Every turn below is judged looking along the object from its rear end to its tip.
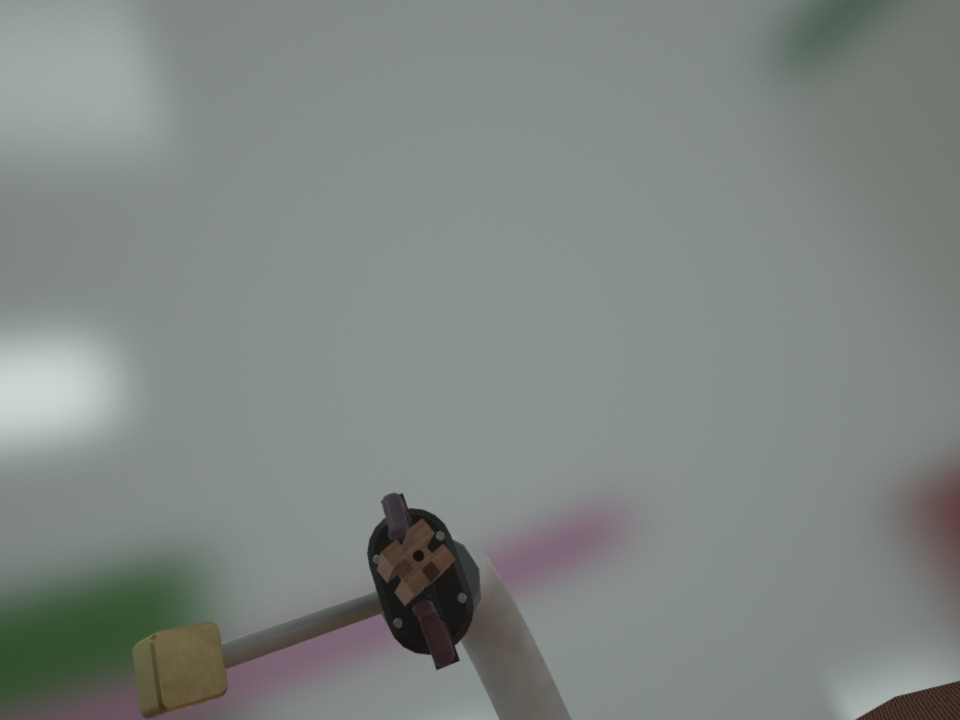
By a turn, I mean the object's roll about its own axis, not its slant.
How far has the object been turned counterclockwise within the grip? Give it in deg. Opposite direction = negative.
-20
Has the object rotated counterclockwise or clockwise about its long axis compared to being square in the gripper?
Clockwise
